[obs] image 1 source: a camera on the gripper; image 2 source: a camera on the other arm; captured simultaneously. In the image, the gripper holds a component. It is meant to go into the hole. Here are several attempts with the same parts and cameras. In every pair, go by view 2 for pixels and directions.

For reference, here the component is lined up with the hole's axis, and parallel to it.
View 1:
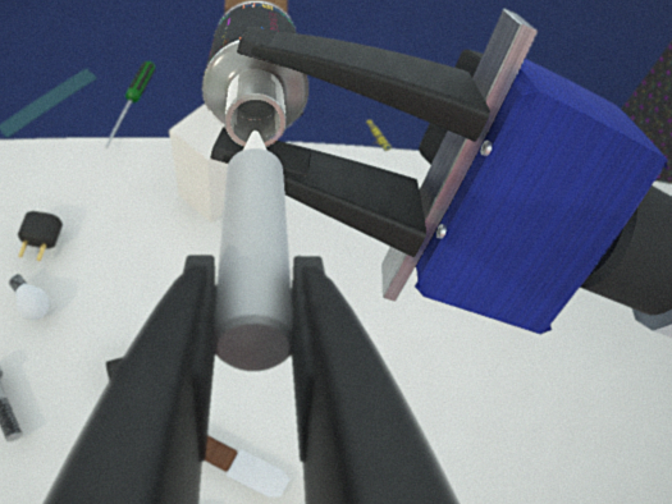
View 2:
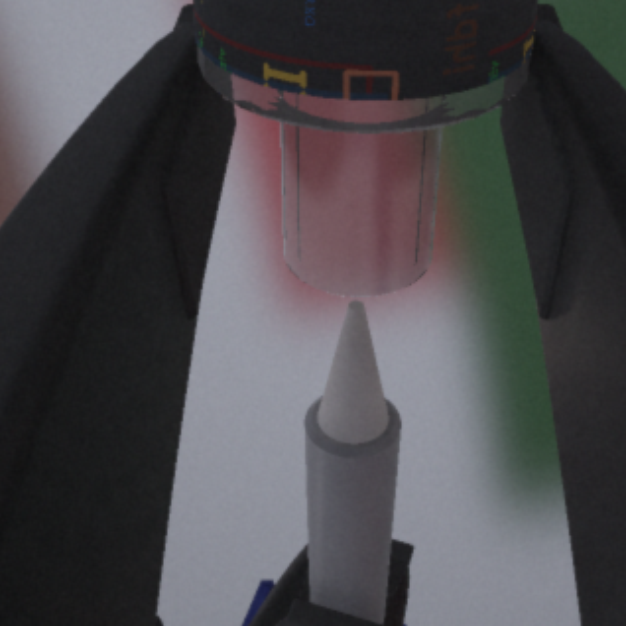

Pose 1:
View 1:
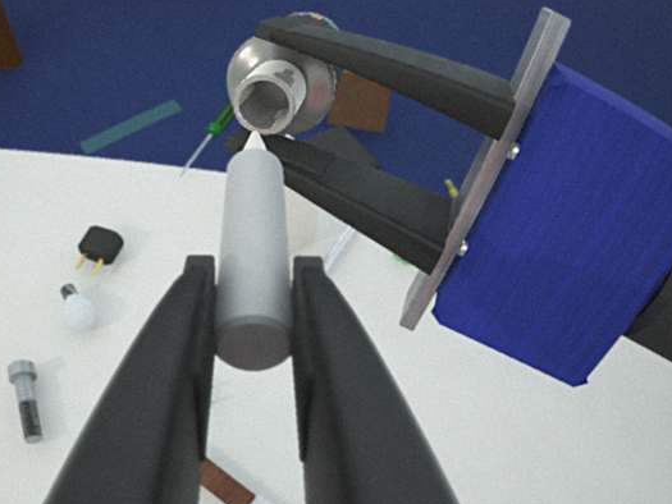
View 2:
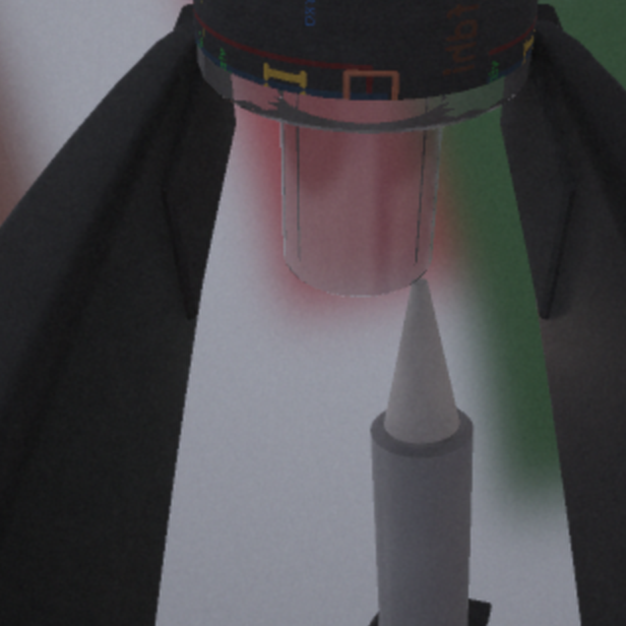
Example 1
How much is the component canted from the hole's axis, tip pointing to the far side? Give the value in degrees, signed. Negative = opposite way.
+13
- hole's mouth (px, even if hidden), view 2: [357, 252]
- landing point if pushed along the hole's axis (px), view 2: [421, 256]
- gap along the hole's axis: 4.1 mm

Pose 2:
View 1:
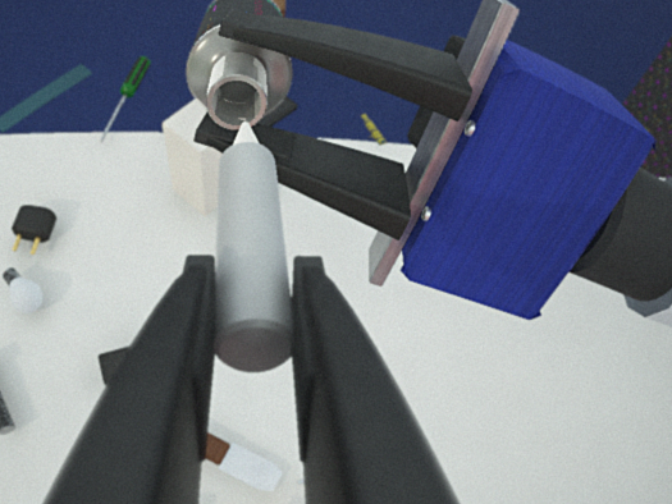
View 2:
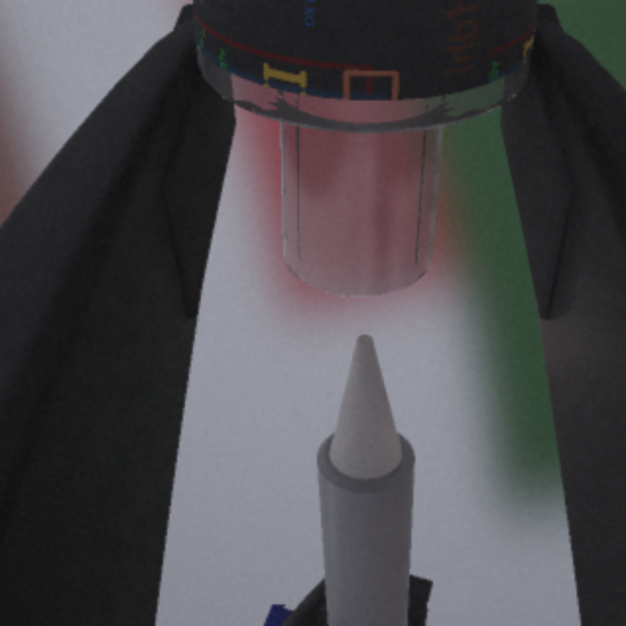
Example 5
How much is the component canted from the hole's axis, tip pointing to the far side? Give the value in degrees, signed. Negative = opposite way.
+3
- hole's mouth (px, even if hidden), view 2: [357, 252]
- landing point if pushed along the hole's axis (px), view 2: [367, 268]
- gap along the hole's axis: 11.8 mm

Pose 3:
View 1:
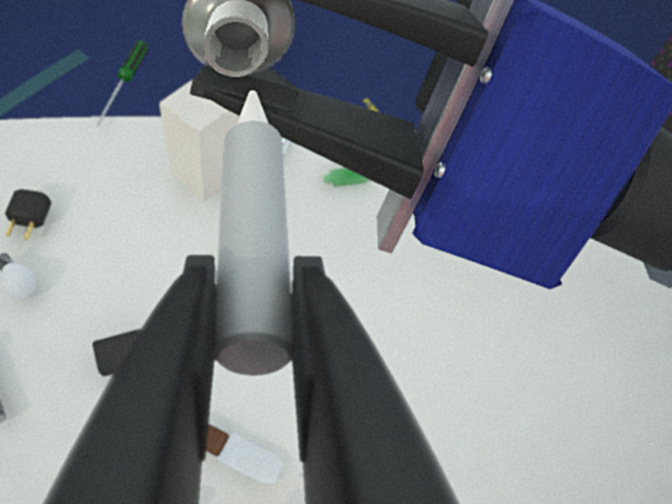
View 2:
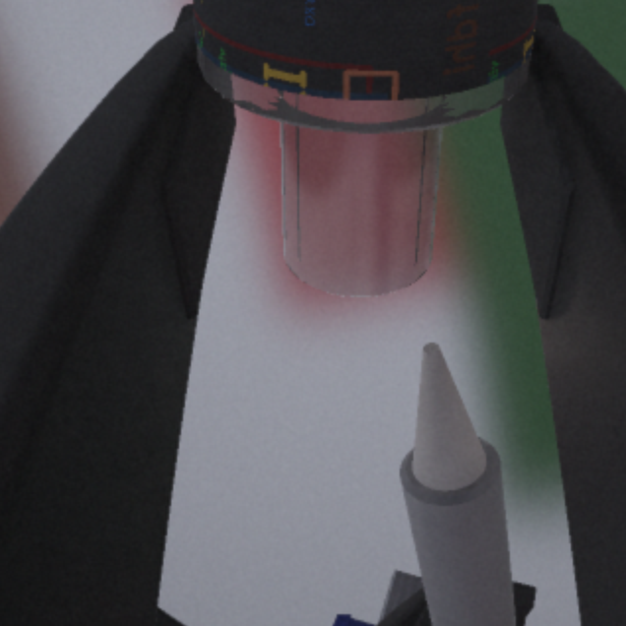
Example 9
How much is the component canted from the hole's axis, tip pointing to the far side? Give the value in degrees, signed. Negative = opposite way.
+3
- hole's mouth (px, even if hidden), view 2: [357, 252]
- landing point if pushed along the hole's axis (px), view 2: [436, 290]
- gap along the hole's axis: 9.3 mm

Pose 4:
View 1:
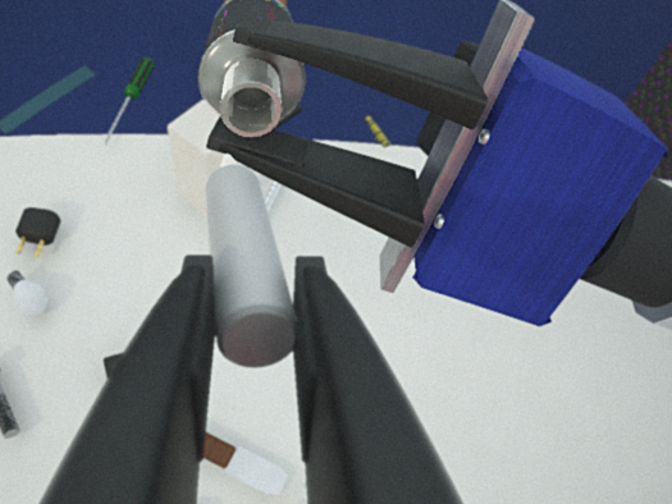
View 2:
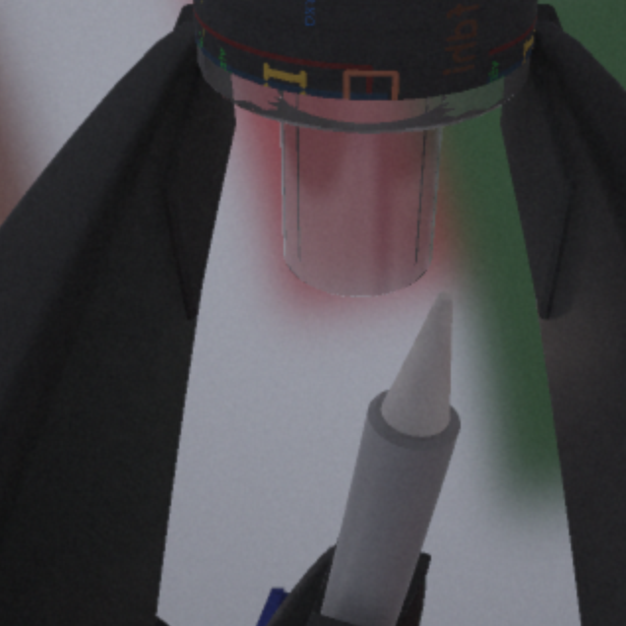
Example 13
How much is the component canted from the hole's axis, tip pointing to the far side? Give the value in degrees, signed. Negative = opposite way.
+5
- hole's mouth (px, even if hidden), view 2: [357, 252]
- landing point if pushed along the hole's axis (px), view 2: [451, 236]
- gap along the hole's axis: 10.2 mm
